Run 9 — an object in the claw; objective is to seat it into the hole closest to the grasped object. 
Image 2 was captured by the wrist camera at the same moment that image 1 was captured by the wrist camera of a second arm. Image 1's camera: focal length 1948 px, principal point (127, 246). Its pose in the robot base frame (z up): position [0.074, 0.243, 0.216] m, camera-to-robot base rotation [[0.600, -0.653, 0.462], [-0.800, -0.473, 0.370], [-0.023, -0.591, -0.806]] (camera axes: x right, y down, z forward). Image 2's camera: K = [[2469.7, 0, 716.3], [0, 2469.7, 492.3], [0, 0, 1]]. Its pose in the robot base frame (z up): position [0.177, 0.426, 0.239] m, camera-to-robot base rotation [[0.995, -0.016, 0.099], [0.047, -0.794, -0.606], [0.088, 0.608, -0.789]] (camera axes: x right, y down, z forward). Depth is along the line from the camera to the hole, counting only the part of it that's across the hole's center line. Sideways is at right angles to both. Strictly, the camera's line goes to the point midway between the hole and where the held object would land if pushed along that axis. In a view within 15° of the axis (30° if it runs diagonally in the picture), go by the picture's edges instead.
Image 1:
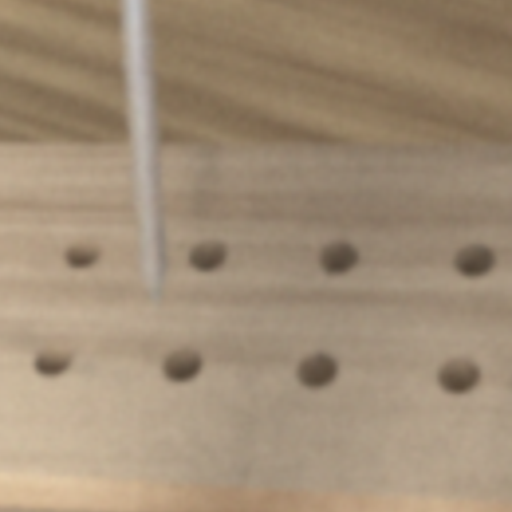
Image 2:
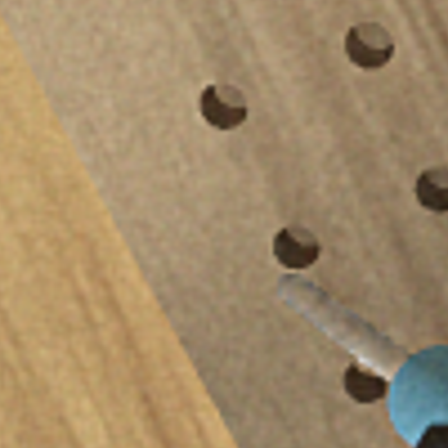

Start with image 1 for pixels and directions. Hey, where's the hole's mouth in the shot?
(182, 365)
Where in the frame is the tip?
(155, 307)
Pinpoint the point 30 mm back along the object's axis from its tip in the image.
(136, 22)
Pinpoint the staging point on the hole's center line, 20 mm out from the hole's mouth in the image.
(134, 246)
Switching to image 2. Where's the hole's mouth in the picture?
(296, 247)
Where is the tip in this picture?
(279, 278)
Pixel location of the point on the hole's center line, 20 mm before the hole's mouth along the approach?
(258, 329)
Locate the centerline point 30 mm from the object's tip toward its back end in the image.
(390, 360)
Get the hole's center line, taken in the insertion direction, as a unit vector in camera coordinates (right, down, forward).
[0.00, -0.43, 0.90]
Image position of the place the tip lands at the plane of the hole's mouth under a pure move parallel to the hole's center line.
(296, 241)
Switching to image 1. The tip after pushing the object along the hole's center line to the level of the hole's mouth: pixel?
(177, 362)
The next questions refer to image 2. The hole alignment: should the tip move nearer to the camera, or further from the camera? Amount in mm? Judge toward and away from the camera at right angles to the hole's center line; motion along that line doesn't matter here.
Further, 0.6 mm
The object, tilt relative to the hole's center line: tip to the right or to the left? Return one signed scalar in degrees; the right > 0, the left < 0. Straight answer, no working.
-20
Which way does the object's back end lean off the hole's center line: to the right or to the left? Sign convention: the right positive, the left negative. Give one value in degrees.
20
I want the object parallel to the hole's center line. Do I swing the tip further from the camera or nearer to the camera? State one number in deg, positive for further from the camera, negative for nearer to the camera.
-18
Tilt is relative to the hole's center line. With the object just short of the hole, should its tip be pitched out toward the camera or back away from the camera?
Out toward the camera
